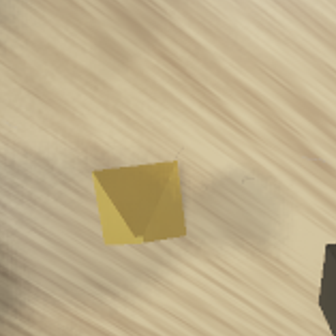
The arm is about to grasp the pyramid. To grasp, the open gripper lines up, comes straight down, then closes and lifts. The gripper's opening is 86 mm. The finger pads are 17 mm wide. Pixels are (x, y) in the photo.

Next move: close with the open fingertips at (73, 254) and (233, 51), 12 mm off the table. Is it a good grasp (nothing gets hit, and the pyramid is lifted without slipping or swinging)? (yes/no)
no
